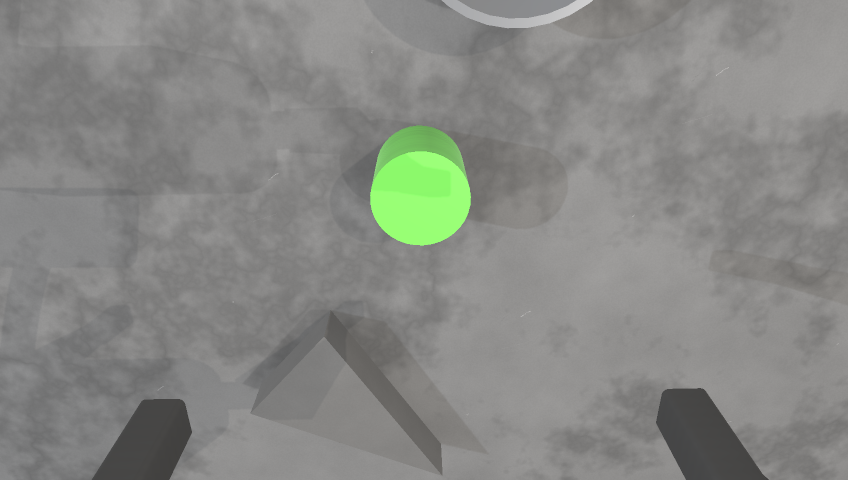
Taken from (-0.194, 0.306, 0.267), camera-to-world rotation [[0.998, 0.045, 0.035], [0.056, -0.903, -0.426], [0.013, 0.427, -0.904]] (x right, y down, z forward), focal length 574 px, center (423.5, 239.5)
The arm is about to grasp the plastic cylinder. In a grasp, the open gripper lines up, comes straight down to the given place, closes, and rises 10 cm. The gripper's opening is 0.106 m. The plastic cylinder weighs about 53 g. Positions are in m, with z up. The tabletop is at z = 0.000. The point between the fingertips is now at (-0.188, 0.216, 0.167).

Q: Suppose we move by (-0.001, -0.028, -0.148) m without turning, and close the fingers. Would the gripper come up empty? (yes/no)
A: yes

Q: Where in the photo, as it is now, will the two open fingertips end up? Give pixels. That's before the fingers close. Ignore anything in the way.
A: (304, 244) and (525, 240)

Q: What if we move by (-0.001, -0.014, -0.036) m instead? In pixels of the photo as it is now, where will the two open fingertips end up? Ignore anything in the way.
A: (235, 366) and (595, 359)

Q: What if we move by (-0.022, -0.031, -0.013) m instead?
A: (136, 467) and (531, 459)

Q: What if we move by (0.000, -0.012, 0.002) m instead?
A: (191, 462) and (650, 453)

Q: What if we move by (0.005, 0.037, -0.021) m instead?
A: (227, 231) and (682, 222)
